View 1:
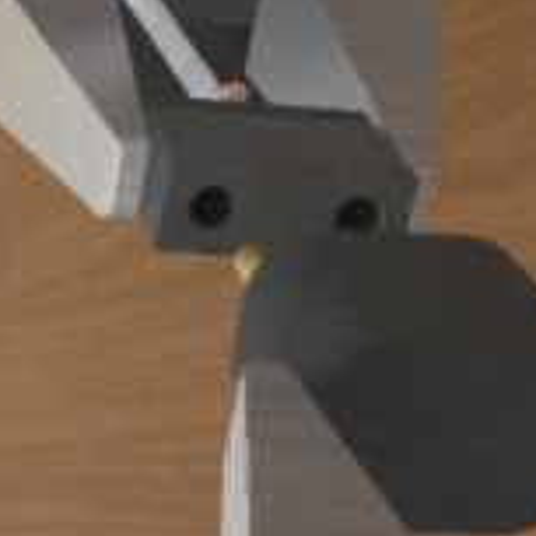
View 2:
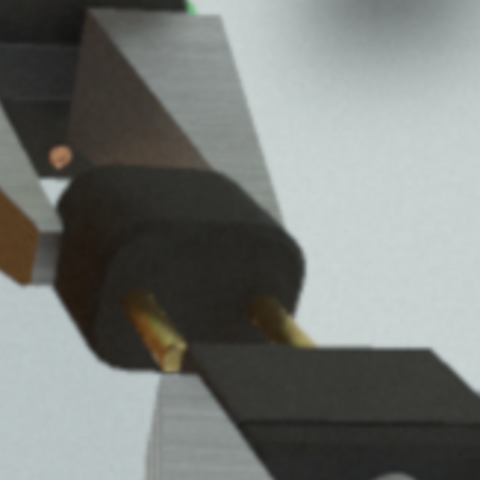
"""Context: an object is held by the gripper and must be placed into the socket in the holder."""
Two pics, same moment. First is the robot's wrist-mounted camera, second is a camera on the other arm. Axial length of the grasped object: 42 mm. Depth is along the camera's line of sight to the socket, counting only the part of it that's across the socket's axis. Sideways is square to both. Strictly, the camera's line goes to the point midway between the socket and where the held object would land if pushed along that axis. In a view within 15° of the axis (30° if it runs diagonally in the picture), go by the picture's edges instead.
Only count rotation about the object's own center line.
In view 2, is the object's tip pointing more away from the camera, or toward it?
toward
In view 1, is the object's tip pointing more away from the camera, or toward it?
away
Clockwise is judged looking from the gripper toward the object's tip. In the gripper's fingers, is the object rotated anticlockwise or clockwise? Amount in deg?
anticlockwise, 1°
